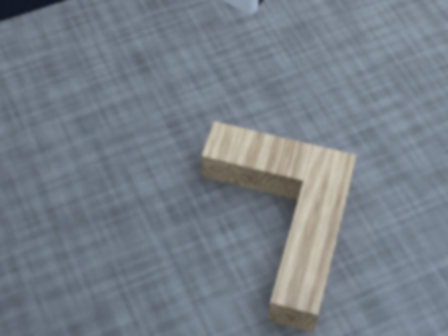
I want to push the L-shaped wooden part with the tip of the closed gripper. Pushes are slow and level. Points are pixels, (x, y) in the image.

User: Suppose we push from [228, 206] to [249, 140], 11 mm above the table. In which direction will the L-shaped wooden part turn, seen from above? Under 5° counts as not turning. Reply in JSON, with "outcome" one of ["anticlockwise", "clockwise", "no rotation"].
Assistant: {"outcome": "clockwise"}
